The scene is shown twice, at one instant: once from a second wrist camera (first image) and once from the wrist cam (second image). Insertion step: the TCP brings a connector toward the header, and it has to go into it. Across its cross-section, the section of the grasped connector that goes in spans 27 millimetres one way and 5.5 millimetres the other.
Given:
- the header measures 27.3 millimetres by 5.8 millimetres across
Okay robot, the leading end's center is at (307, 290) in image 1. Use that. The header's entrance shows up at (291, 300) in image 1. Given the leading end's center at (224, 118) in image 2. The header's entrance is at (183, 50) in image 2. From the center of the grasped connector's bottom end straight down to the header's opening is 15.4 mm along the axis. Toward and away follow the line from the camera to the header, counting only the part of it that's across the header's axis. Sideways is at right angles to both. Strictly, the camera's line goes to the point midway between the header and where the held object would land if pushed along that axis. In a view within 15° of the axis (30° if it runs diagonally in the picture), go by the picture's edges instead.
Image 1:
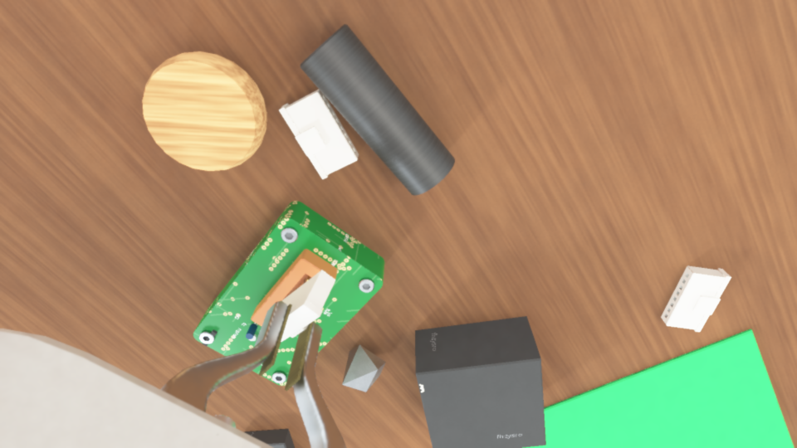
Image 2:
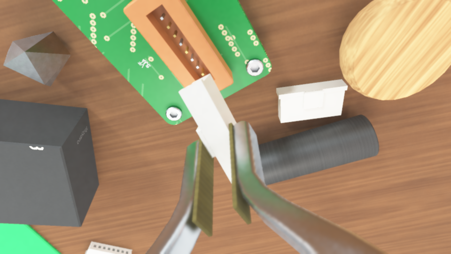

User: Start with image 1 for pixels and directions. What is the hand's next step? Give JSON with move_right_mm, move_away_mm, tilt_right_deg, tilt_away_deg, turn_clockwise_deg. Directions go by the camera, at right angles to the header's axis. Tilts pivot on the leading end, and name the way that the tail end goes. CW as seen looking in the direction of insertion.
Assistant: {"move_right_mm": -4.0, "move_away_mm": 18.7, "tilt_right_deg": 8, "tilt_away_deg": -17, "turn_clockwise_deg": -3}

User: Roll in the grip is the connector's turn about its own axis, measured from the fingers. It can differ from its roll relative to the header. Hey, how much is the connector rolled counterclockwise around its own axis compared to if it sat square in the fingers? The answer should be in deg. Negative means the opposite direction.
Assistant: 1
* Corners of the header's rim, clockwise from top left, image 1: (305, 273), (318, 281), (279, 326), (266, 318)
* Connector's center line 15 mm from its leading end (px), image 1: (288, 326)
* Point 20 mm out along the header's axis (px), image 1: (278, 337)
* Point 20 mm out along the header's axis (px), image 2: (177, 80)
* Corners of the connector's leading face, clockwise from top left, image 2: (193, 82), (210, 73), (252, 152), (236, 159)
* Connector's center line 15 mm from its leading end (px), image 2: (219, 138)
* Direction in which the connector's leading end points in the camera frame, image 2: [0.07, -0.33, 0.94]
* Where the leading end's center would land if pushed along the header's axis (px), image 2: (221, 92)
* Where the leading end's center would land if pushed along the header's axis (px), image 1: (315, 265)

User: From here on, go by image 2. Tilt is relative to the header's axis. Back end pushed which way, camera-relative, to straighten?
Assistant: Away from the camera.

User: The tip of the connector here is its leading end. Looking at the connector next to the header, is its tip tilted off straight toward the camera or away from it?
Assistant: Its tip is tilted off away from the camera.
